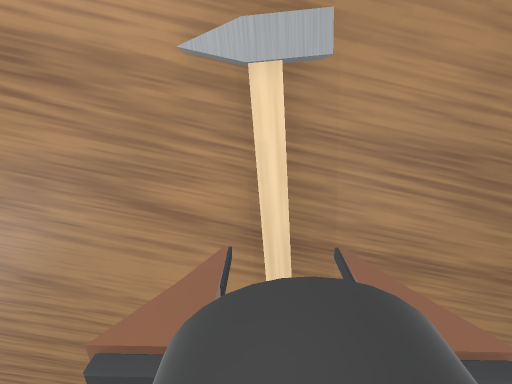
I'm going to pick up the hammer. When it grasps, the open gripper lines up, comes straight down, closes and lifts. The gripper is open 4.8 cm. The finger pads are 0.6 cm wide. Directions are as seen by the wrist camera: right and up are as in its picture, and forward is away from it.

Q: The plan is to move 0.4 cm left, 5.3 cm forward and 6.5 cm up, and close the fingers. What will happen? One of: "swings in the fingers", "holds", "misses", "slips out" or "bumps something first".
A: holds

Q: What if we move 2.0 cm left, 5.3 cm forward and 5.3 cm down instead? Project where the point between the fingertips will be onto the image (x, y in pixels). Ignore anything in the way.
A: (245, 311)

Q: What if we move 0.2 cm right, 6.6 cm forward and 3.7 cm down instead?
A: (276, 281)
